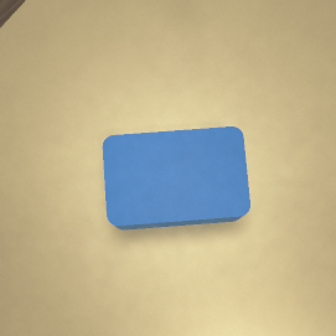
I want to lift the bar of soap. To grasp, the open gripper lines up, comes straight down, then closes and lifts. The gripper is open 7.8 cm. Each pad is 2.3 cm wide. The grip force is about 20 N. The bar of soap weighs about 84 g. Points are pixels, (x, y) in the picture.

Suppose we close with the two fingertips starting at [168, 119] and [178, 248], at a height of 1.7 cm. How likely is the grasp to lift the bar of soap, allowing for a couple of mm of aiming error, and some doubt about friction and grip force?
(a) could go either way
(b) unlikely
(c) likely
c
